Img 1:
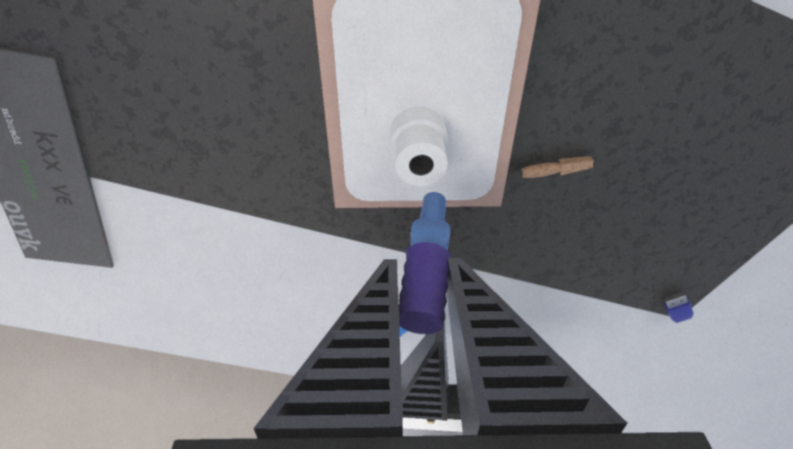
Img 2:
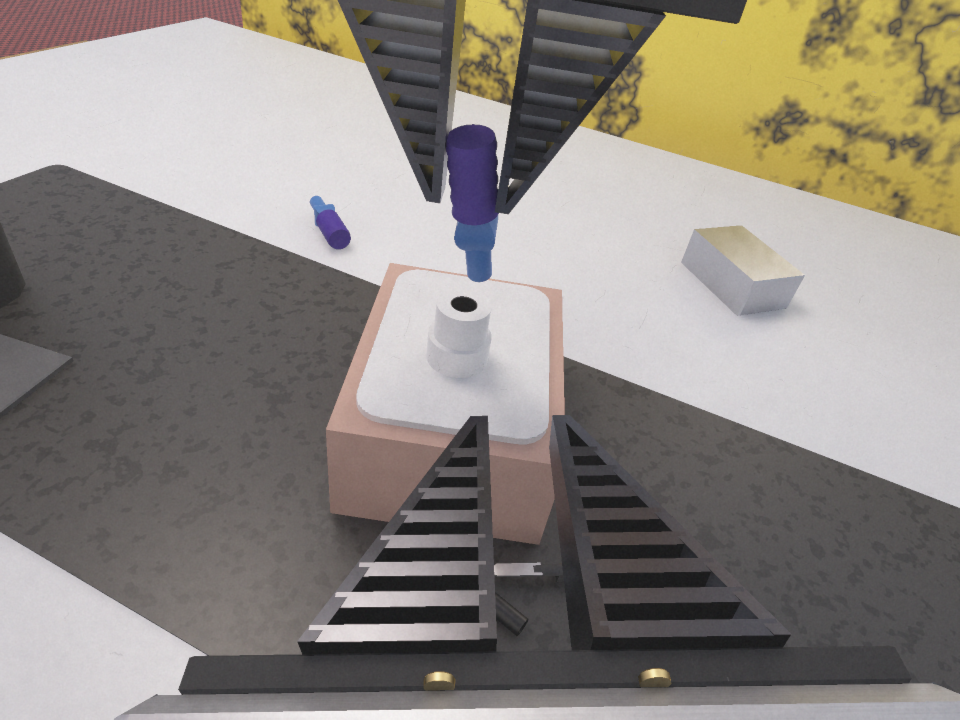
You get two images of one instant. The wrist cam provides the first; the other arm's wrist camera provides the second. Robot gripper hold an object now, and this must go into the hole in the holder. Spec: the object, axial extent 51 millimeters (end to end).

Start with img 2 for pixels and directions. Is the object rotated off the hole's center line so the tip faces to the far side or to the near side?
Far side

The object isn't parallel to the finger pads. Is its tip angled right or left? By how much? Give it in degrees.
Right, 9°

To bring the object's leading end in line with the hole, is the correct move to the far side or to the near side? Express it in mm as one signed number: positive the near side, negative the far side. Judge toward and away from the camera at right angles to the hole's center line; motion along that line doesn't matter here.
-4.3

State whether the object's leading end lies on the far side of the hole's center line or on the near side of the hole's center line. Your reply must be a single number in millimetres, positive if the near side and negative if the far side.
+4.3

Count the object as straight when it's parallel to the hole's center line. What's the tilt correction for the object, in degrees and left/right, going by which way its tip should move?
9° left

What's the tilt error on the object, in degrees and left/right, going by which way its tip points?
9° right
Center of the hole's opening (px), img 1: (421, 165)
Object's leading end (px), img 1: (434, 199)
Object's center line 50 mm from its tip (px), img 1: (420, 319)
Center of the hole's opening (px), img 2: (464, 304)
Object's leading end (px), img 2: (479, 274)
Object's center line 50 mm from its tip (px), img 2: (471, 140)
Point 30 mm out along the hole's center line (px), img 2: (473, 232)
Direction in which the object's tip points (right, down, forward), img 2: [0.05, 0.66, 0.75]
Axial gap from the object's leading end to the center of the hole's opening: 16.5 mm
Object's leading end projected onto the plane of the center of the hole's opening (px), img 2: (473, 312)
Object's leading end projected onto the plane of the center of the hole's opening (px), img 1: (431, 174)
